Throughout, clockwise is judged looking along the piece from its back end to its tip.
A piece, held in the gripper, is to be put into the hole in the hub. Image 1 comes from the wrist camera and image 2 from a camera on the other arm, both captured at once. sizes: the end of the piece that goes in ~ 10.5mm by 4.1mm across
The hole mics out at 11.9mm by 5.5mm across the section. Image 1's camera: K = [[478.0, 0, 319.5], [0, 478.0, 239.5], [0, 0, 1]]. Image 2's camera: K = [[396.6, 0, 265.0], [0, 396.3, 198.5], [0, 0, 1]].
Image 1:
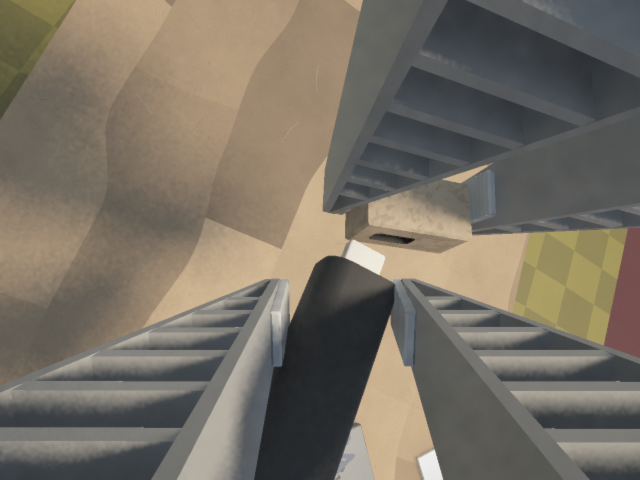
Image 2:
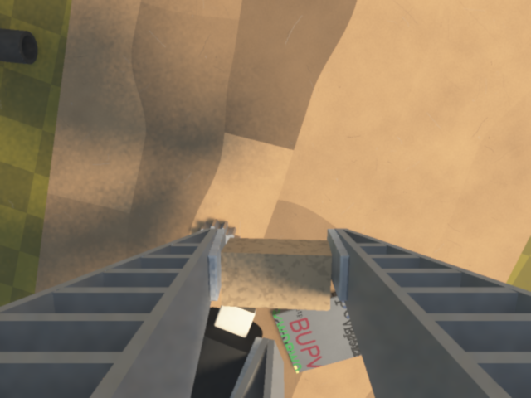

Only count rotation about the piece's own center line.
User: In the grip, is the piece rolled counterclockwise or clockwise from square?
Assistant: clockwise
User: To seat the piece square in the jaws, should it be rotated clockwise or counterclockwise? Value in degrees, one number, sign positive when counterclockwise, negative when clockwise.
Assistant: 22
